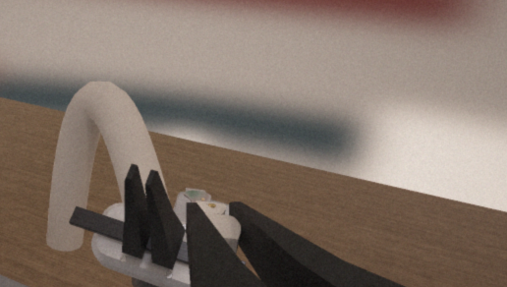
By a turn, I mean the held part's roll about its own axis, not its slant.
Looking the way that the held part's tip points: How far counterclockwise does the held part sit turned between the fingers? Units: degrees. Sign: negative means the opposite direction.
-7.9
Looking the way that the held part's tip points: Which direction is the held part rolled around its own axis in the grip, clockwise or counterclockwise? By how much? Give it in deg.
7.9 degrees clockwise
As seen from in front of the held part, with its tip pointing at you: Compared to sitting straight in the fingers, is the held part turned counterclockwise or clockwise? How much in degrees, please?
7.9 degrees counterclockwise
